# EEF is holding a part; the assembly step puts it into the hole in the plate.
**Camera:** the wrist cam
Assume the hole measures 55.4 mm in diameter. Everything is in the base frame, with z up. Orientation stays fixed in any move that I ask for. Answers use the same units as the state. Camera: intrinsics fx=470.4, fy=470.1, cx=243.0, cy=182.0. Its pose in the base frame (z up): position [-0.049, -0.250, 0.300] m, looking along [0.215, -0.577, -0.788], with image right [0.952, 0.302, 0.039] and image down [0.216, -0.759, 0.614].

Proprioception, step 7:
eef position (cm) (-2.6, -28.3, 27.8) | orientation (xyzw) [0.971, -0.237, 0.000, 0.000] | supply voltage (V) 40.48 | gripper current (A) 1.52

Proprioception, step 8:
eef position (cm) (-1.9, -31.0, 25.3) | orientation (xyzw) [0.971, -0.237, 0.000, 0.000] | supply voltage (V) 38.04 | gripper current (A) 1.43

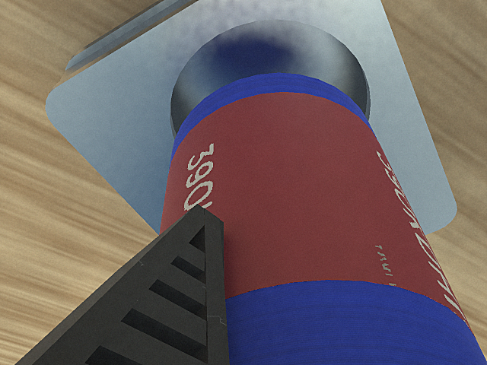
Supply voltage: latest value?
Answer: 38.04 V

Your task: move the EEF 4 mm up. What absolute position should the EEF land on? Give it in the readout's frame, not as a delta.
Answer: (-1.9, -31.0, 25.7)

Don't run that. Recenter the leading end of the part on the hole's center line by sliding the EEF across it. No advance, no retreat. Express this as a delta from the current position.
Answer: (0.1, 0.1, 0.0)
